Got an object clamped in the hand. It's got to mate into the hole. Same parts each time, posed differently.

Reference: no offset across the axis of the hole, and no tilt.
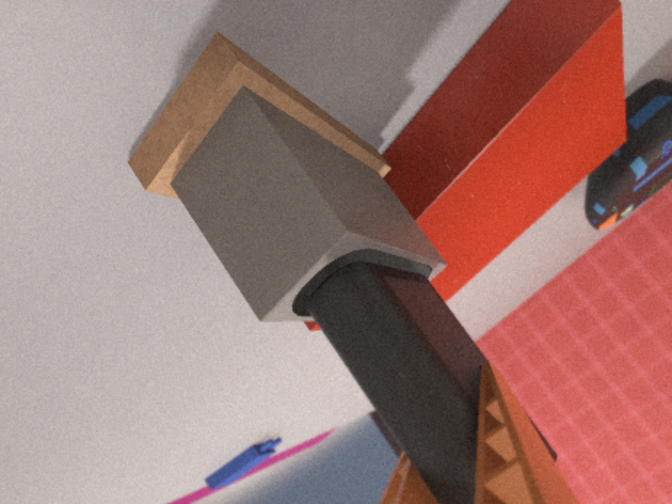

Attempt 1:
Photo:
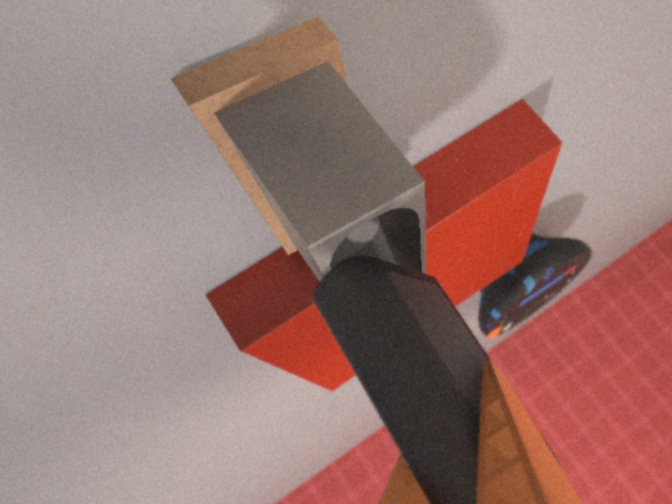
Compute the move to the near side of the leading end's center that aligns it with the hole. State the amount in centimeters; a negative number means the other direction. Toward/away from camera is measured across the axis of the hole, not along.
0.20
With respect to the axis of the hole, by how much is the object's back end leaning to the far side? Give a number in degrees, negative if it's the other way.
-2
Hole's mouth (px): [383, 274]

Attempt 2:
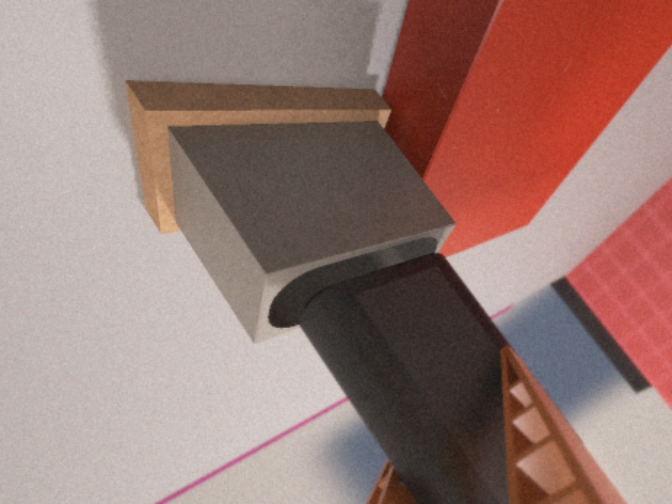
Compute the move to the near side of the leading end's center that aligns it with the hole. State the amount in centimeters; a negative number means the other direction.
0.14
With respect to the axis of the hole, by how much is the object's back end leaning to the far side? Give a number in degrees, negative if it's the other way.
0
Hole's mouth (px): [362, 280]

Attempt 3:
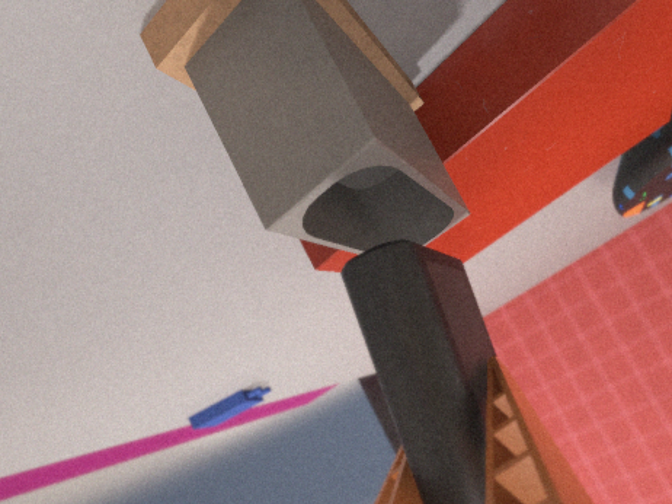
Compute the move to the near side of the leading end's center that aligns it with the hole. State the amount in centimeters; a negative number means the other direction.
0.45
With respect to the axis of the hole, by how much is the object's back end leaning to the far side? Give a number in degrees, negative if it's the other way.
4
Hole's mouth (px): [390, 221]

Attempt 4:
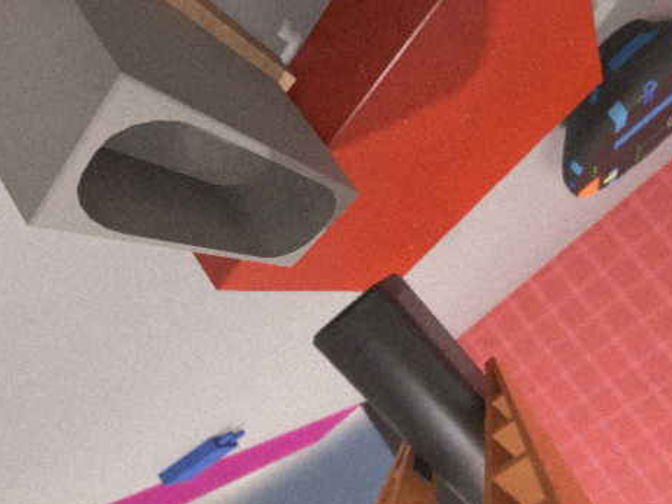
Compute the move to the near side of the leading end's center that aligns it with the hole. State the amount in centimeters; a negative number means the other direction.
1.70
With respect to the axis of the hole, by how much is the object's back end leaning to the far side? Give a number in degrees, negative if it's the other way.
19
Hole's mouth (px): [238, 207]

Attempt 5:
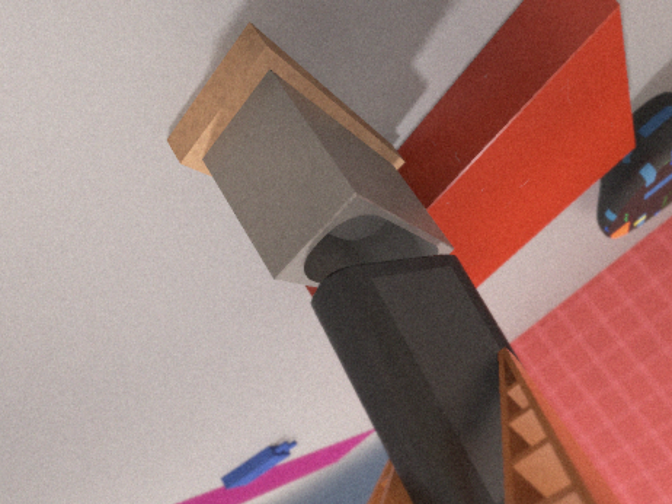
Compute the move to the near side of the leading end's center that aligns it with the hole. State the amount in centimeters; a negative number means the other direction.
-0.46
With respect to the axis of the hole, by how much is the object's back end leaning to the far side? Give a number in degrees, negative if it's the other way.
2
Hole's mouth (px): [381, 262]
